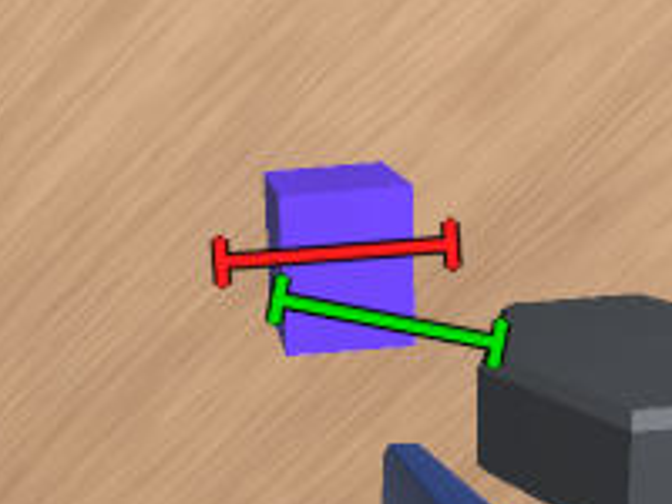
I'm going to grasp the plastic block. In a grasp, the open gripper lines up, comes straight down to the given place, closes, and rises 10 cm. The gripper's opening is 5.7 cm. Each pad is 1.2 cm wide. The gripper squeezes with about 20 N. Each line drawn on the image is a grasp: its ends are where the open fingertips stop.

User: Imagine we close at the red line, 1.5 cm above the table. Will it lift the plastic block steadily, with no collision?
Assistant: Yes
